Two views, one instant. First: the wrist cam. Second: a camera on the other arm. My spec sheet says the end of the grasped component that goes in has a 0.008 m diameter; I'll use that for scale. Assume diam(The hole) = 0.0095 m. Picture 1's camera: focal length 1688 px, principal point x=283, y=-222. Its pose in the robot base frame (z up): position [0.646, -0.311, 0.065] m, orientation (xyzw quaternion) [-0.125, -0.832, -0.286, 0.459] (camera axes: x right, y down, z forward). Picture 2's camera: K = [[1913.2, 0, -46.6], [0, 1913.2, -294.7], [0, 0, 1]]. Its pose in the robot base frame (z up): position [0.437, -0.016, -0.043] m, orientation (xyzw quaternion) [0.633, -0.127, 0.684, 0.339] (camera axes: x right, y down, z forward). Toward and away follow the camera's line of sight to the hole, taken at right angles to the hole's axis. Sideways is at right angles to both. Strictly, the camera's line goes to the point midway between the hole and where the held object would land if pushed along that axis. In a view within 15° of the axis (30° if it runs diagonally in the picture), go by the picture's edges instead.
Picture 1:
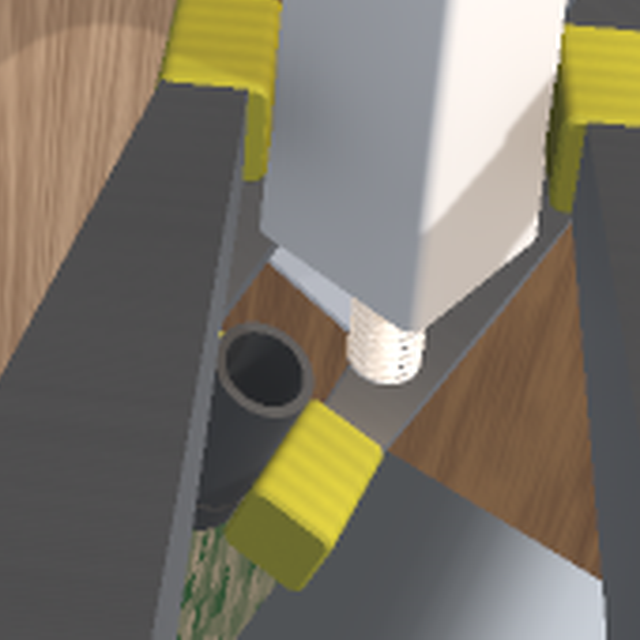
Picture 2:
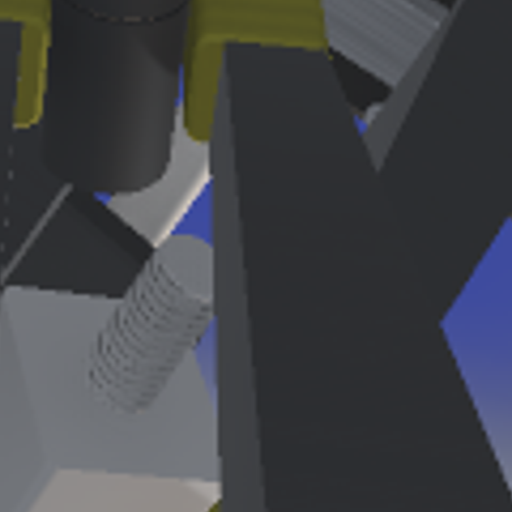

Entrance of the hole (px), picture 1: x=264, y=368
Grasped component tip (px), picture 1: x=383, y=358
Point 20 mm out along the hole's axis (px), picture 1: x=334, y=259
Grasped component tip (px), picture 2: x=197, y=264
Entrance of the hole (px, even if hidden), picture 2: x=103, y=149
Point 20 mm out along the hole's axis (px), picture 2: x=85, y=313
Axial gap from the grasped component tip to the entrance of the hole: 14 mm
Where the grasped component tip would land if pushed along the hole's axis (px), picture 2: x=213, y=151
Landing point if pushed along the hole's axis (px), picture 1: x=333, y=430

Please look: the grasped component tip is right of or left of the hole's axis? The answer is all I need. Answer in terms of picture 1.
Right

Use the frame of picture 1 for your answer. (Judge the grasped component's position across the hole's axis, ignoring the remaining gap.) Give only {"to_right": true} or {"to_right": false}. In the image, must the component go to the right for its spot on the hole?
{"to_right": false}

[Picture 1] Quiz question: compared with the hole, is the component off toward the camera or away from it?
Toward it

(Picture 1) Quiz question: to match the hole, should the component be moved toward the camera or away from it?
Away from it

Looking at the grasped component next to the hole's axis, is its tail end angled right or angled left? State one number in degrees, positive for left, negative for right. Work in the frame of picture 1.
20

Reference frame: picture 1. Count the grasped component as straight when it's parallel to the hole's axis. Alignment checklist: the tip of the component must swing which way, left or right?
left
